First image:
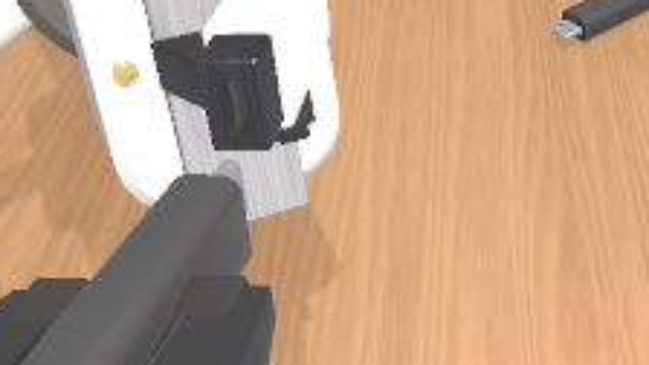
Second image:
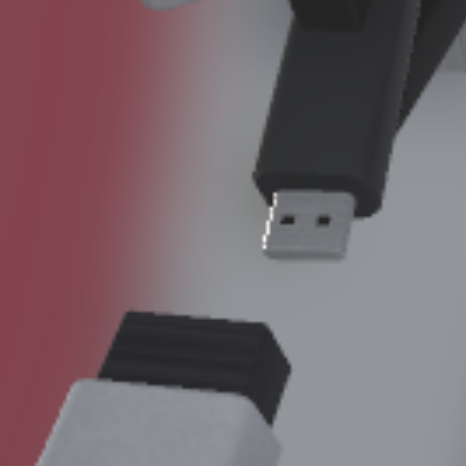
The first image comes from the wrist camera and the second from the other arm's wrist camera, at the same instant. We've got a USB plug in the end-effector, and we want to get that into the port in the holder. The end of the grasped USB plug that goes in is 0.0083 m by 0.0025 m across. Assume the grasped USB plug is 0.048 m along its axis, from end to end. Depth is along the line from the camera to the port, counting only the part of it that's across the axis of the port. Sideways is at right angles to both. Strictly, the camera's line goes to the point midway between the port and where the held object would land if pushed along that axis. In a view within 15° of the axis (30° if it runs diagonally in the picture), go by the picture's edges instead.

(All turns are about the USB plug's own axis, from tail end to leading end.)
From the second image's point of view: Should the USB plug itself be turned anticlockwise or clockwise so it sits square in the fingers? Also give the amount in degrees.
0 deg
